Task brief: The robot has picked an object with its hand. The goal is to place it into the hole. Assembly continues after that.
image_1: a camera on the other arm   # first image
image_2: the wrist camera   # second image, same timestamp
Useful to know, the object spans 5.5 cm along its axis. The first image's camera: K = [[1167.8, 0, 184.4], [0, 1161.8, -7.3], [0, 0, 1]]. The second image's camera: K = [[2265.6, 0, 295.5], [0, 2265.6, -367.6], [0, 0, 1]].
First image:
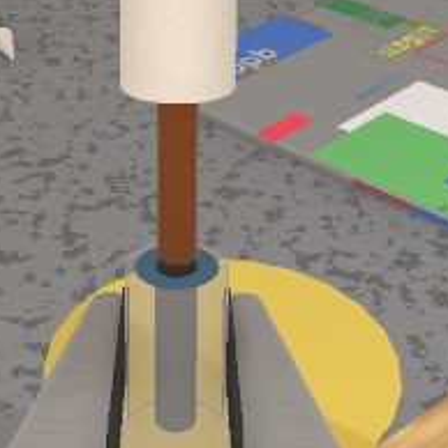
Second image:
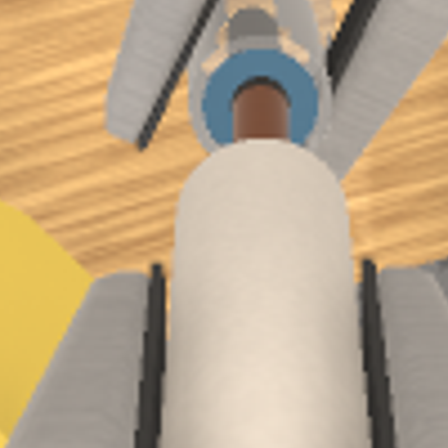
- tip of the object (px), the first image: (177, 258)
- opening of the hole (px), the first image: (176, 266)
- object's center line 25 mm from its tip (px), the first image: (178, 14)
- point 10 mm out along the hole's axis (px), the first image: (177, 175)
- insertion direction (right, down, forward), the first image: [-0.01, 0.95, 0.31]
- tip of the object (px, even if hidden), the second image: (260, 108)
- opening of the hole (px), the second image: (260, 104)
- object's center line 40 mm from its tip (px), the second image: (264, 398)
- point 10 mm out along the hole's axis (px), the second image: (265, 152)
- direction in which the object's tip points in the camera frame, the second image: [-0.02, -0.18, 0.98]
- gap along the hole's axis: 1 mm
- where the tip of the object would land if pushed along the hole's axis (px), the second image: (260, 104)
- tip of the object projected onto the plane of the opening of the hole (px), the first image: (176, 266)
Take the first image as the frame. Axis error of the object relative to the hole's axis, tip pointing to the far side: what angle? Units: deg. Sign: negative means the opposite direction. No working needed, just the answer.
-4
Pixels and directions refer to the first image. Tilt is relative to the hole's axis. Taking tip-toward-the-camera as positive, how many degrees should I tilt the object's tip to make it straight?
-4 degrees
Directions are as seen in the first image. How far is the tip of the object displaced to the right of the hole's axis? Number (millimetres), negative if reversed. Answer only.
0
